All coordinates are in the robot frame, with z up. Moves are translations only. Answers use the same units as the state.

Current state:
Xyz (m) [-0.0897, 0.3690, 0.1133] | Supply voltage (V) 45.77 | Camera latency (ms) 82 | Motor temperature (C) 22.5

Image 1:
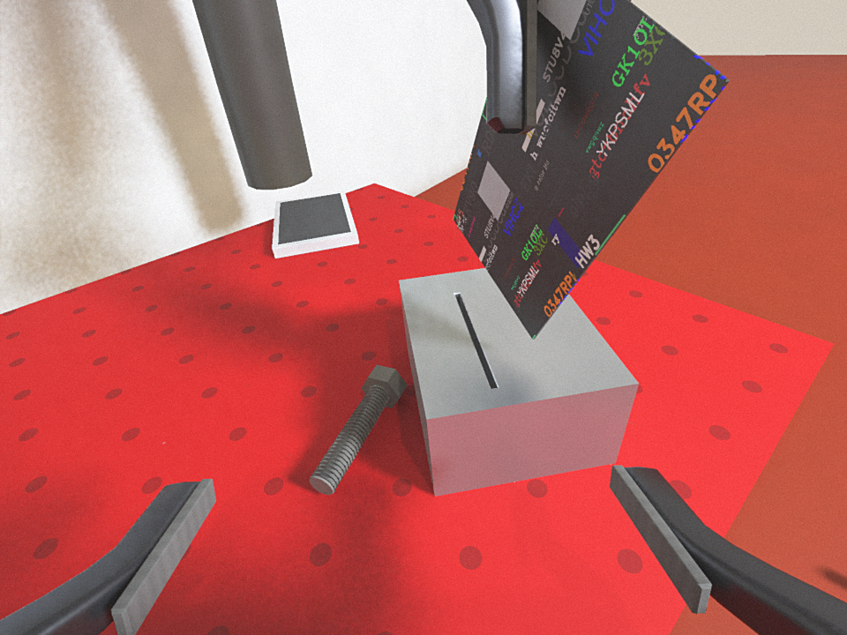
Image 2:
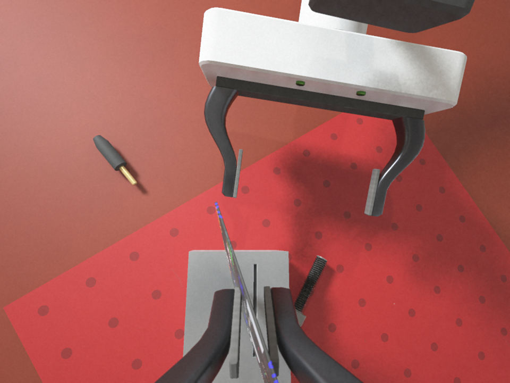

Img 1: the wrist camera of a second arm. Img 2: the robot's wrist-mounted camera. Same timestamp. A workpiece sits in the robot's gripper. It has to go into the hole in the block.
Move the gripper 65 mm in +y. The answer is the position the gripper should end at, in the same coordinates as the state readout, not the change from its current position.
[-0.0897, 0.4340, 0.1133]
